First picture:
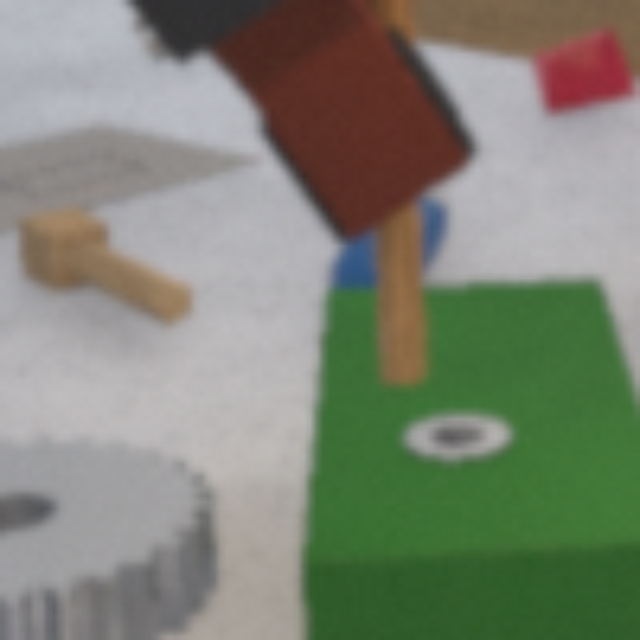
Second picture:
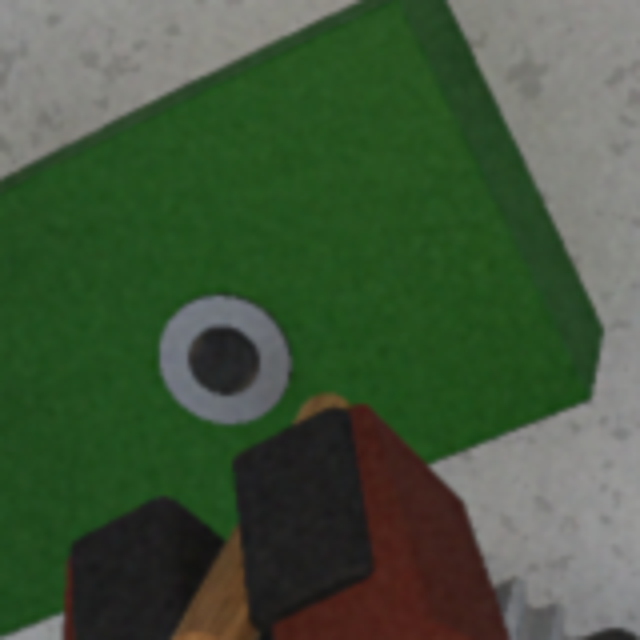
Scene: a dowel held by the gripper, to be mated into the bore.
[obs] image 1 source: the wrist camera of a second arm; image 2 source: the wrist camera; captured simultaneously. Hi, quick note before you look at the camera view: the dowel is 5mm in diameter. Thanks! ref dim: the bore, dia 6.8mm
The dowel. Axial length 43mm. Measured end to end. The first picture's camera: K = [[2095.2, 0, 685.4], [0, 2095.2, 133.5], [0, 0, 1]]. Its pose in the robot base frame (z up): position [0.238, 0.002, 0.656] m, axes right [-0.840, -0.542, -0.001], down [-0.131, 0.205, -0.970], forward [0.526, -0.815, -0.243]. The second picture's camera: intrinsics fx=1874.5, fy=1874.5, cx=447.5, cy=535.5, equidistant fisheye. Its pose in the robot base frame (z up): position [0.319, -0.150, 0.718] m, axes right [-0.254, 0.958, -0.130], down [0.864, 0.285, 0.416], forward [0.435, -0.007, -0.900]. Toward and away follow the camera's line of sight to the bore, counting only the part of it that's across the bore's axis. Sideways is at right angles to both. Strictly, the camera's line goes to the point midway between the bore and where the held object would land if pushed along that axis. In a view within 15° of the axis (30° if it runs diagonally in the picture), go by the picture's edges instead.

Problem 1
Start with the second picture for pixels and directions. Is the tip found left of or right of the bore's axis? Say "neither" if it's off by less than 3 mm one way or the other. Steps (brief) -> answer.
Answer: Tip at (328, 421), bore at (223, 360)
Gap along the axis ≈ 11.4 mm
Pushed straight in, it lands at (352, 375)
Its miss has a component of 117.0 px right
Scale that way ≈ 11.08 px/mm
Offset = 117.0 / 11.08 = 10.6 mm
Answer: Right
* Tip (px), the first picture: (403, 376)
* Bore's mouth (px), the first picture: (457, 435)
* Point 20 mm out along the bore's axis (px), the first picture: (453, 271)
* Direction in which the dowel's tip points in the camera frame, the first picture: [0.00, 0.97, 0.24]
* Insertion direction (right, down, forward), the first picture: [0.00, 0.97, 0.24]
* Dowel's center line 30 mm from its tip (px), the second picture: (248, 576)
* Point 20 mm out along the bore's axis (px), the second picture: (165, 442)
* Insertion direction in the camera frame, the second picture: [0.13, -0.42, 0.90]
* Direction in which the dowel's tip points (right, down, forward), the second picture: [0.13, -0.42, 0.90]
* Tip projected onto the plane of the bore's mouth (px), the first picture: (406, 473)
